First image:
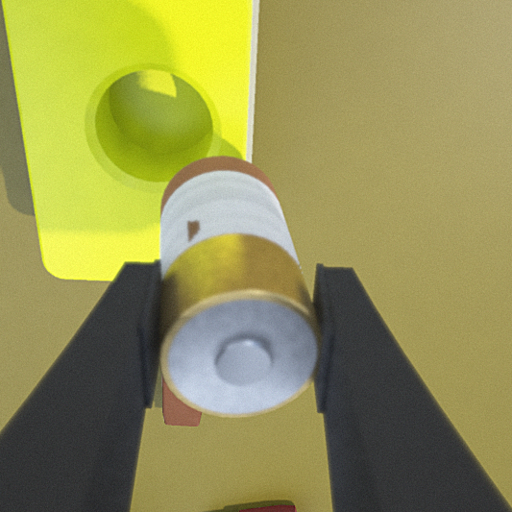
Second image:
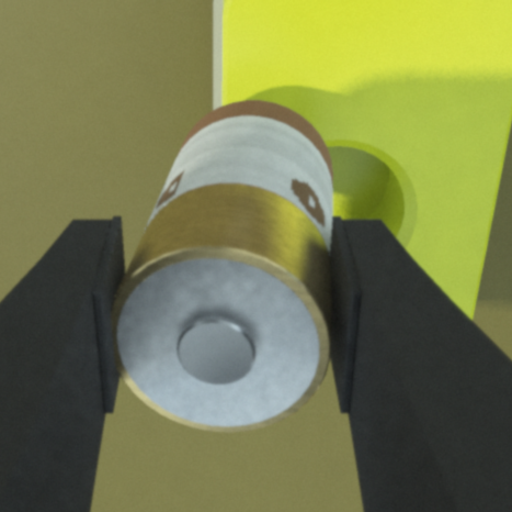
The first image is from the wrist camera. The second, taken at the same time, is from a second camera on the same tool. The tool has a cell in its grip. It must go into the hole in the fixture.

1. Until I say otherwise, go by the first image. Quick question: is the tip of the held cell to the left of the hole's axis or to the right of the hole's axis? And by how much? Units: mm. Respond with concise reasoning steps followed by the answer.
Tip at (219, 209), hole at (153, 132)
Gap along the axis ≈ 11.0 mm
Pushed straight in, it lands at (221, 187)
Its miss has a component of 77.5 px to the right
Scale that way ≈ 4.37 px/mm
Offset = 77.5 / 4.37 = 17.7 mm
So: 17.7 mm right

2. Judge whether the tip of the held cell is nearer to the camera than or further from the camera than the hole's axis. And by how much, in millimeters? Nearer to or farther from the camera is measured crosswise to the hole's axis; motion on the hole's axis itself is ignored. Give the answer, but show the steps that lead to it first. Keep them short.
The first image: tip at (219, 209), hole at (153, 132)
The second image: tip at (254, 175), hole at (334, 218)
Let g be the gap along the axis, d the offset away from the first image's camera, and s the offset to the right in the first image
s ≈ 17.7 mm
In the first image it looks 10.9 mm out along the axis: 0.39 g + 0.91 d - 0.14 s = 10.9
In the second image it looks -10.3 mm out along the axis: 0.45 g - 0.79 d - 0.42 s = -10.3
Solving: g = 11.1 mm, d = 9.9 mm
So: 9.9 mm further

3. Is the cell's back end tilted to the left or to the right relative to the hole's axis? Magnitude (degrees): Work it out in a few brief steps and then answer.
Tip at (219, 209)
50 mm back along its center line: (243, 360)
If it were straight, that would be at (206, 361)
The difference has a component of 35.5 px to the right
At about 6.35 px/mm, that's 35.5 / 6.35 = 5.6 mm
Its back end leans asin(5.6 / 50) = 6° that way, so its tip points to the left
So: 6° right

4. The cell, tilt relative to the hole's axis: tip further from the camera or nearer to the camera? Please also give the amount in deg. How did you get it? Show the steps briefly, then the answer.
Tip at (219, 209)
50 mm back along its center line: (243, 360)
If it were straight, that would be at (206, 361)
The difference has a component of 6.6 px nearer to the camera
At about 4.89 px/mm, that's 6.6 / 4.89 = 1.3 mm
Its back end leans asin(1.3 / 50) = 1° that way, so its tip points further from the camera
So: 1° further
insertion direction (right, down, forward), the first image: [0.01, -0.54, 0.84]
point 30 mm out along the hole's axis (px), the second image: (355, 303)
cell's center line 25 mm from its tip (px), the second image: (239, 245)
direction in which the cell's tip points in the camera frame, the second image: [0.11, -0.52, 0.85]
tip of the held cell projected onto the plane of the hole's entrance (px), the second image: (252, 151)
